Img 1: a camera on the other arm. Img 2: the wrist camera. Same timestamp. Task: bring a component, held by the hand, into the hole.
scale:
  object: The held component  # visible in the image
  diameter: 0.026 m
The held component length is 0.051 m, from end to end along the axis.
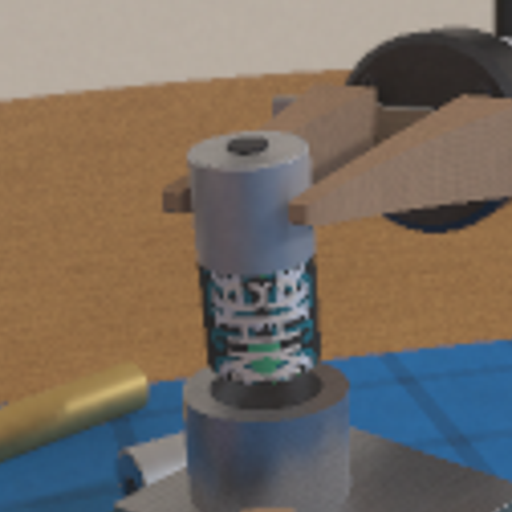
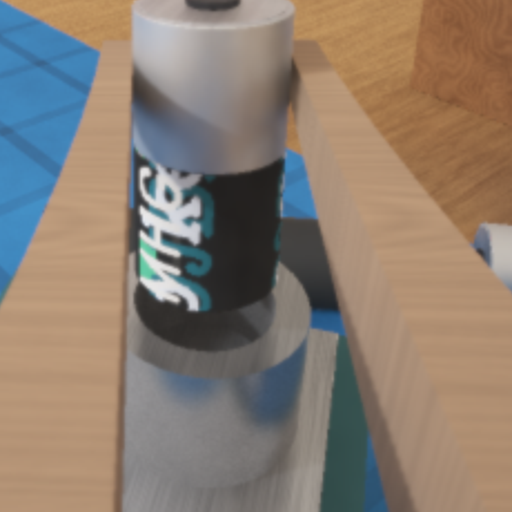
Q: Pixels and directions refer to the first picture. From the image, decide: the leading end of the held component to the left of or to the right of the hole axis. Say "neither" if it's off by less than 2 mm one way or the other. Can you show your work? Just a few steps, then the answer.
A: Tip at [264, 357], hole at [265, 386]
Gap along the axis ≈ 7.1 mm
Pushed straight in, it lands at [265, 386]
Its miss has a component of 0.2 px right
Scale that way ≈ 4.34 px/mm
Offset = 0.2 / 4.34 = 0.0 mm
So: neither
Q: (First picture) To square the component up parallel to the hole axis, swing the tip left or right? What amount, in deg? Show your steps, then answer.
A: Tip at [264, 357]
50 mm back along its center line: [247, 148]
If it were straight, that would be at [257, 142]
The difference has a component of 9.4 px left
At about 4.69 px/mm, that's 9.4 / 4.69 = 2.0 mm
Its tail end leans asin(2.0 / 50) = 2° that way, so its tip points right
So: 2° left
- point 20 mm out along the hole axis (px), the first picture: [262, 304]
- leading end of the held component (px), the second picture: [205, 269]
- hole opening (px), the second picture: [204, 299]
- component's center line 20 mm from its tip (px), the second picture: [208, 171]
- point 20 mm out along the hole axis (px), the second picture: [207, 210]
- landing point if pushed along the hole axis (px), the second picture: [204, 300]
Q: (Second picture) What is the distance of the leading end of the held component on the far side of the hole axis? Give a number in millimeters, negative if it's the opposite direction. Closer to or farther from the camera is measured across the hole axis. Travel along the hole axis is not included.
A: -0.1
